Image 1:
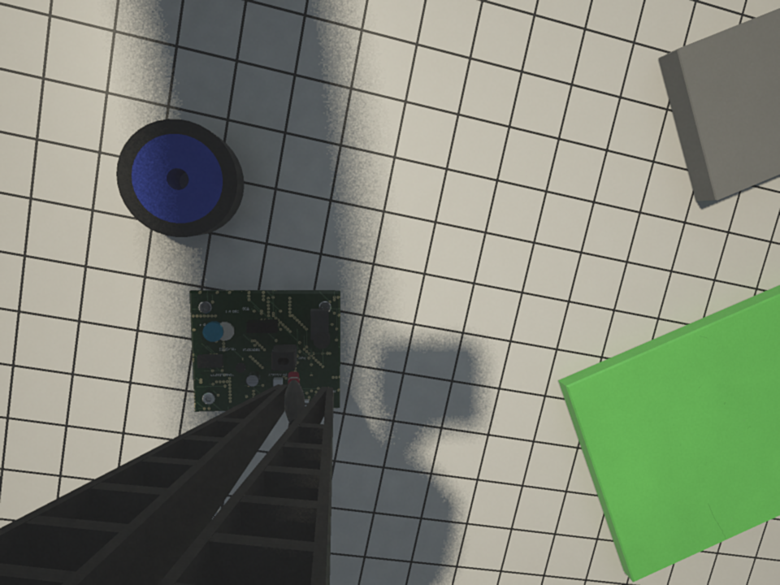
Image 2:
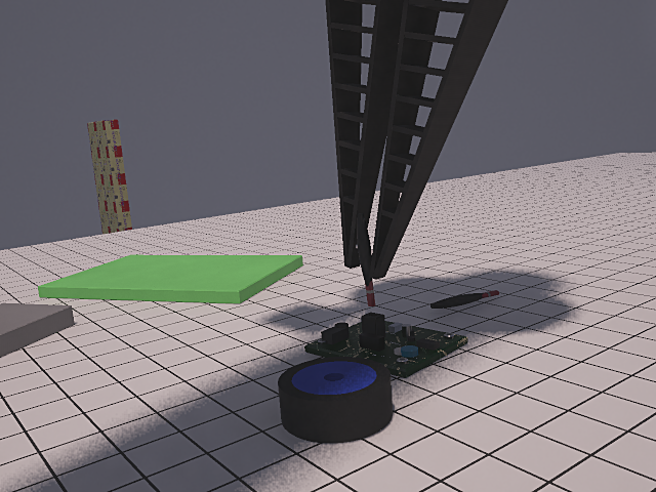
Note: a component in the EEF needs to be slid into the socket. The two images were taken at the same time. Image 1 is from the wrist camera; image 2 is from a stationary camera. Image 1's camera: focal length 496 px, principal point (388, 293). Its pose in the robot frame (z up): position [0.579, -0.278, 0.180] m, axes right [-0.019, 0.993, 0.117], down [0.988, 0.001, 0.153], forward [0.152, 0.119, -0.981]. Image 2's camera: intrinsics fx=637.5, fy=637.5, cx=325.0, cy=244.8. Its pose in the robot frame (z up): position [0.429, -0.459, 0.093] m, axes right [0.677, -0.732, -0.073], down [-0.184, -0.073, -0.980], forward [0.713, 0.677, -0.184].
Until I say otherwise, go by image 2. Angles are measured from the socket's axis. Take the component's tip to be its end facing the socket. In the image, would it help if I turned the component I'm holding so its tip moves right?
No
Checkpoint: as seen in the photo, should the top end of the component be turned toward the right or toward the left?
right
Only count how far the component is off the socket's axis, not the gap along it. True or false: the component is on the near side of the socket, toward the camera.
False
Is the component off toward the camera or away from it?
away
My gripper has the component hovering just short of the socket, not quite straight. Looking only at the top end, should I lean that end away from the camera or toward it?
Toward the camera.
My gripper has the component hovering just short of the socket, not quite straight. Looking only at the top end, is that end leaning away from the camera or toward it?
Away from the camera.
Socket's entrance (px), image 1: (283, 361)
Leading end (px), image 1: (293, 374)
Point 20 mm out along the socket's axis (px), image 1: (277, 380)
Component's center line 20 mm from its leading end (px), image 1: (294, 395)
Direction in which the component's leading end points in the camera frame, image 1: [-0.20, -0.16, 0.97]
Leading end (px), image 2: (371, 305)
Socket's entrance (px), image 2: (372, 315)
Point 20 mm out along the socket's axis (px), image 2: (370, 268)
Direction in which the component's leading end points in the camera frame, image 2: [0.13, 0.98, 0.12]
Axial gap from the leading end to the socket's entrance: 3 mm
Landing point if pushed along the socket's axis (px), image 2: (372, 311)
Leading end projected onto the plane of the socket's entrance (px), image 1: (293, 372)
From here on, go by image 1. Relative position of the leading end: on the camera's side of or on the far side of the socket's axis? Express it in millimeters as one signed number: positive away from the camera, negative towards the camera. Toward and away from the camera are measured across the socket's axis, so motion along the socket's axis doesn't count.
3
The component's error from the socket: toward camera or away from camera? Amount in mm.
Away from camera, 3 mm.
